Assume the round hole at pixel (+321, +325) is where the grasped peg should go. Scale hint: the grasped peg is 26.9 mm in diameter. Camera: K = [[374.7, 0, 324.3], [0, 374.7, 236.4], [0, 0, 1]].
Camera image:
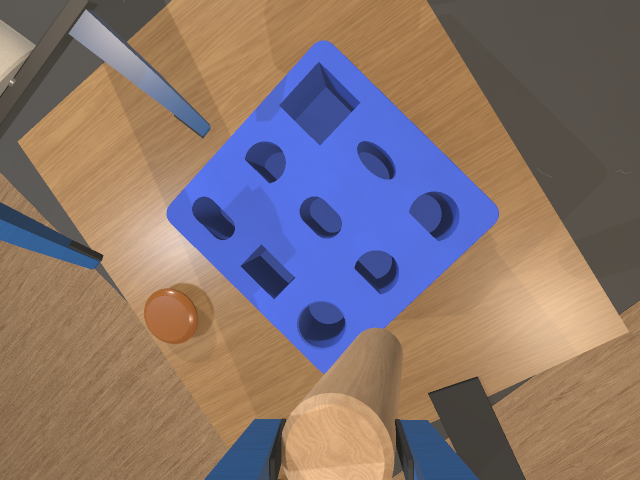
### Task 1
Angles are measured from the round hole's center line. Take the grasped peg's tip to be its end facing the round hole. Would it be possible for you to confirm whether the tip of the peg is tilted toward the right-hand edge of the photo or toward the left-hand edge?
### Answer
It is tilted toward the right-hand edge.
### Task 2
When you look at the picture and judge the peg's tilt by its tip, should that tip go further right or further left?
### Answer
The tip should go further left.
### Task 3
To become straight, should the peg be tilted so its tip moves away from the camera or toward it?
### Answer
It should be tilted so its tip moves toward the camera.
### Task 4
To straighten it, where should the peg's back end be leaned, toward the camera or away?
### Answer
It should be leaned away from the camera.
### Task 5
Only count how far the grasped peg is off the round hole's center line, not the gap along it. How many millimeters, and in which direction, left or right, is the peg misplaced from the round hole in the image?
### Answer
33.5 mm, right
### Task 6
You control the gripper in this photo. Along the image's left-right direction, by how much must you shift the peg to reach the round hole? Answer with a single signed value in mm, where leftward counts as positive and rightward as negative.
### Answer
+33.5 mm
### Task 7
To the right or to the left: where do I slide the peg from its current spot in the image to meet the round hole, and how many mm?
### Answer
To the left, 33.5 mm
